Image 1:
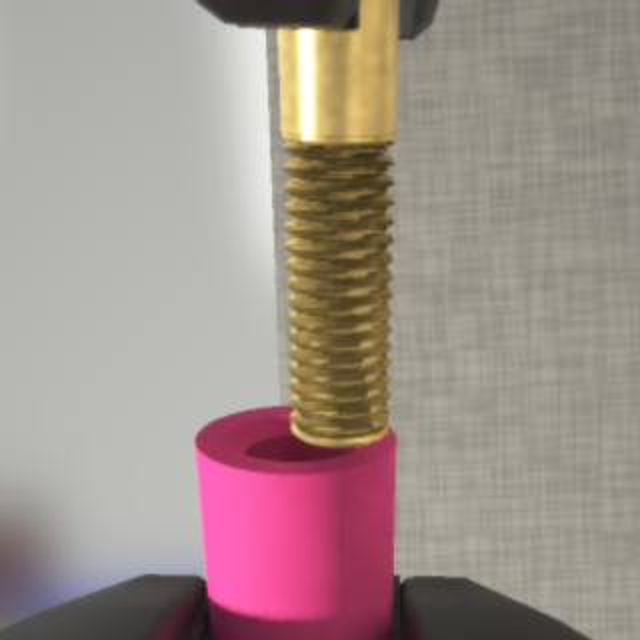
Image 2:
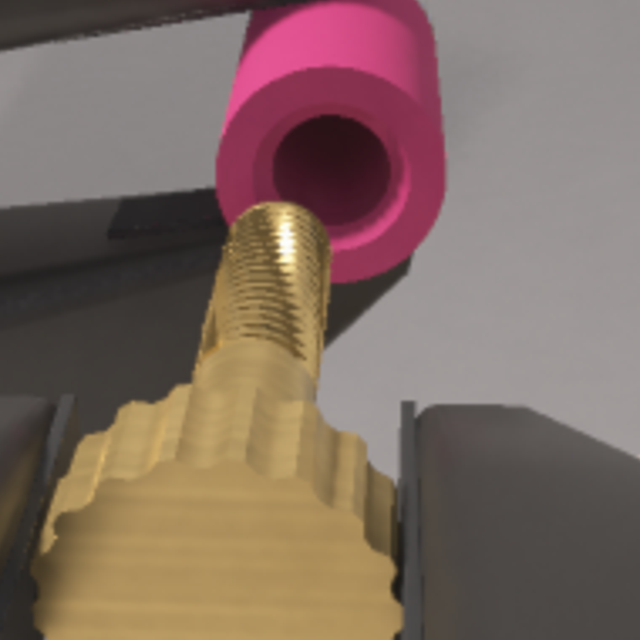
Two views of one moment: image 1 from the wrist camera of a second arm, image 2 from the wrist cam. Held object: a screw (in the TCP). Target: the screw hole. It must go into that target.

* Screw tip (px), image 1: (340, 430)
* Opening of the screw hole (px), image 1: (296, 436)
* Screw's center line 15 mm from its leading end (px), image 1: (338, 152)
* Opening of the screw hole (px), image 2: (330, 178)
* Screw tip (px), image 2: (278, 249)
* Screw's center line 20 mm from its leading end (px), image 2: (245, 445)
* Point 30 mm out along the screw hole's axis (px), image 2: (309, 483)
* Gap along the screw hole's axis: 1.7 mm
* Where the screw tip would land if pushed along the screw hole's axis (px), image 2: (280, 235)
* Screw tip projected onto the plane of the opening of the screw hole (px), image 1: (340, 457)
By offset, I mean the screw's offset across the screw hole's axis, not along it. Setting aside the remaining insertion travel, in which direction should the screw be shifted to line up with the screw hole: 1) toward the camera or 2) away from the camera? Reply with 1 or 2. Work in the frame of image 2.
1
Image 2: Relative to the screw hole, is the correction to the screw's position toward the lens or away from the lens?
Toward the lens
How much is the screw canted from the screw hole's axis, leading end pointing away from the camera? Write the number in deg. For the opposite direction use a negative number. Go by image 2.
0
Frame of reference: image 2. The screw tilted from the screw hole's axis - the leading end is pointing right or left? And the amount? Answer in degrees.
Right, 1 degree
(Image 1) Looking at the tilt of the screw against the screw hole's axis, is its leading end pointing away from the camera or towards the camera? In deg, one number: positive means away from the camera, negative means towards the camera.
1
